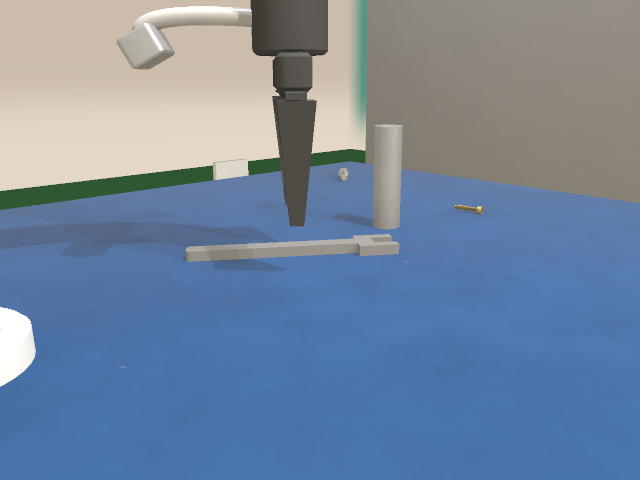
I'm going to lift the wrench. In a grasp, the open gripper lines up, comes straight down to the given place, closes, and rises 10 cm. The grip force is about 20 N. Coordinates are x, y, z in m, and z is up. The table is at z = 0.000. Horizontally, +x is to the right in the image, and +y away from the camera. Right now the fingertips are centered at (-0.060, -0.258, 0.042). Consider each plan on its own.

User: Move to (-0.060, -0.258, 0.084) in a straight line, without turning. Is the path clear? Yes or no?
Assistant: Yes

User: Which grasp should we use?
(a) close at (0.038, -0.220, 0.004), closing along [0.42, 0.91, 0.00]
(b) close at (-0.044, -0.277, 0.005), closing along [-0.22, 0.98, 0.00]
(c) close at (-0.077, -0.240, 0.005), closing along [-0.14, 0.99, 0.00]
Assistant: (c)

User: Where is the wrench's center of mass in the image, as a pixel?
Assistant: (302, 248)

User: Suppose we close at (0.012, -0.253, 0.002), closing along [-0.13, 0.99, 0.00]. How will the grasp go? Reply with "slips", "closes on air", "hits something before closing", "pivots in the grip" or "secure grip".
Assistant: hits something before closing

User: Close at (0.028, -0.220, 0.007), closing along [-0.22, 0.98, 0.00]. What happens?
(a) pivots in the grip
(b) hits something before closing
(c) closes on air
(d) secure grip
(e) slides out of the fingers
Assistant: b
